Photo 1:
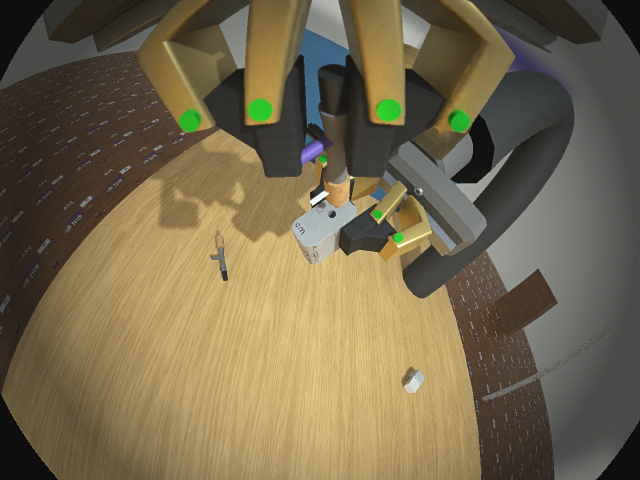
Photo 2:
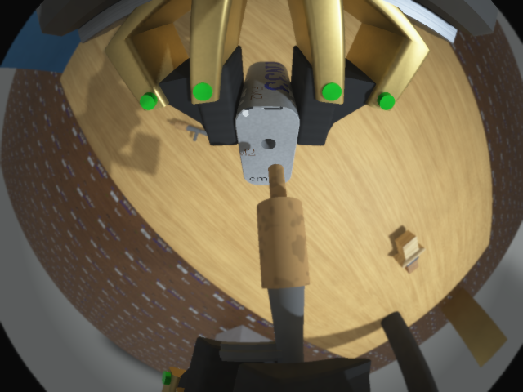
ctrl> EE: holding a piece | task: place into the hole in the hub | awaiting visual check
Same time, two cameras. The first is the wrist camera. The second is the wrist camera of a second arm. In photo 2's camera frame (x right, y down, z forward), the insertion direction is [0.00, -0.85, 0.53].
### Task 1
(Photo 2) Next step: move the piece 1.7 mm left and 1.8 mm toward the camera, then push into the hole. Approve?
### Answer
No. That move goes the wrong way. Swing the piece's back end 3° left and 5° toward the camera, pivoting on its tip. Shift the piece 1.7 mm left and 1.8 mm away from the camera. Then guide it straight in.
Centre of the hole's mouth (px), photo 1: (331, 214)
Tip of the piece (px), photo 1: (337, 204)
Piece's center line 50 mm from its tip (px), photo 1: (335, 126)
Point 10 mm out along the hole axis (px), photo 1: (332, 204)
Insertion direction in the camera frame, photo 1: [0.02, 0.34, 0.94]
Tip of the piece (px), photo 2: (275, 168)
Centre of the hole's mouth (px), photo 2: (268, 144)
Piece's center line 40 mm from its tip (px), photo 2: (290, 355)
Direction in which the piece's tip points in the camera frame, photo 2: [-0.06, -0.89, 0.45]
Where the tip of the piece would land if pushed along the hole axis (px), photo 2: (274, 139)
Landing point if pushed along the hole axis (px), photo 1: (337, 214)

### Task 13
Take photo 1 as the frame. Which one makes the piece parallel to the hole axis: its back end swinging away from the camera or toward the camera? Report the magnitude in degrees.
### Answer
Away, 6°

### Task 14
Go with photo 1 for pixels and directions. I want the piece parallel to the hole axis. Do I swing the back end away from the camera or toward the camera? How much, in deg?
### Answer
Away, 6°
